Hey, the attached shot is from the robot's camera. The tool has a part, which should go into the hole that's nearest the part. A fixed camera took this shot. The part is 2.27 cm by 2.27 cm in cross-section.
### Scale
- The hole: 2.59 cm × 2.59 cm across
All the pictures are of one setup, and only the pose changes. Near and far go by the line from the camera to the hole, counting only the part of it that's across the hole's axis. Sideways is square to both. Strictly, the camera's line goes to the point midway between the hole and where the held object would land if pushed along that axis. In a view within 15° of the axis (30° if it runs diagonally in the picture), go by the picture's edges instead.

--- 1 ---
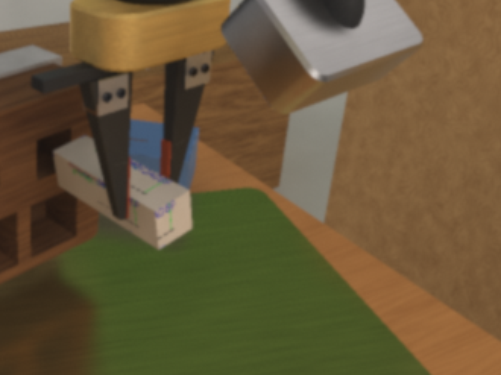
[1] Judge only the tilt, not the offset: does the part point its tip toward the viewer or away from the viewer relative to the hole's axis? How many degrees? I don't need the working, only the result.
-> 4° away

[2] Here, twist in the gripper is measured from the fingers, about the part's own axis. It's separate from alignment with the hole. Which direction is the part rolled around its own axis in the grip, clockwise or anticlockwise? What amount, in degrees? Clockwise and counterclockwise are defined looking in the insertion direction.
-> 9° anticlockwise

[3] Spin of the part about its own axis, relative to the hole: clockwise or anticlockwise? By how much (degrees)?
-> 9° anticlockwise

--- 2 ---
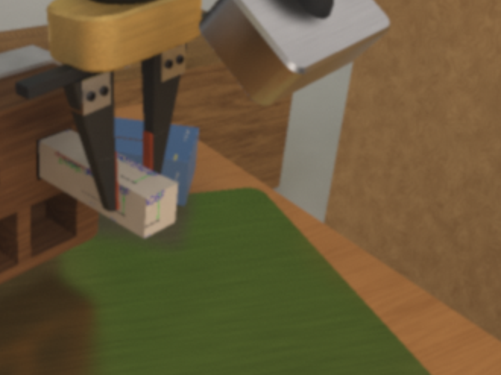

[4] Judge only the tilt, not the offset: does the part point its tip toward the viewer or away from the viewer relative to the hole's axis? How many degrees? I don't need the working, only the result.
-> 0°

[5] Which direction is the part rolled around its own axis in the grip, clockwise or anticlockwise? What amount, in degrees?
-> 3° clockwise

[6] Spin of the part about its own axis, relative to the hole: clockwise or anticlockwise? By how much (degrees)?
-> 0°
